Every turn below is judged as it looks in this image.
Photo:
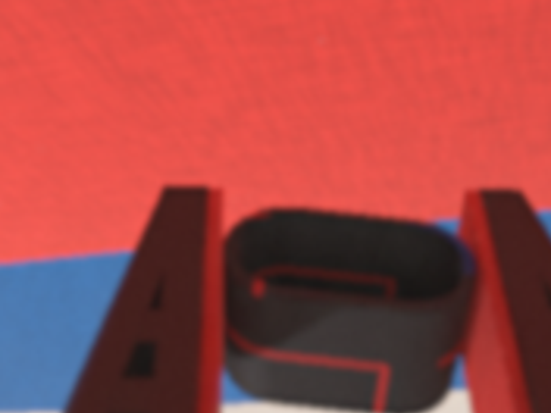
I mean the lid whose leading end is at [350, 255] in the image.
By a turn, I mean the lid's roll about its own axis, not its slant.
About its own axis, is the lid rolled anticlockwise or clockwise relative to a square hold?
clockwise
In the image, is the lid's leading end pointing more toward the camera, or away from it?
toward
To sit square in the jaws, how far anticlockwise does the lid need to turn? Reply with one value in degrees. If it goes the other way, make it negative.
+9
